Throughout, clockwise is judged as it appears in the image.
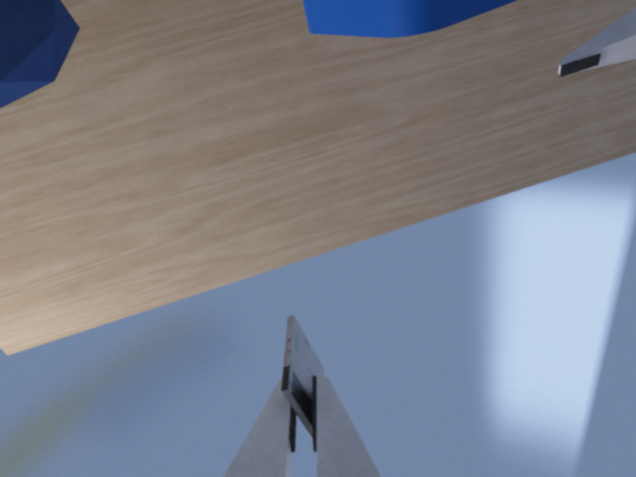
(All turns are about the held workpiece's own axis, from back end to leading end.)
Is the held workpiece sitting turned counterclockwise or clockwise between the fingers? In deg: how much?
Counterclockwise, 22°

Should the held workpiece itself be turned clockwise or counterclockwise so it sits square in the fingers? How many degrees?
Clockwise, 22°
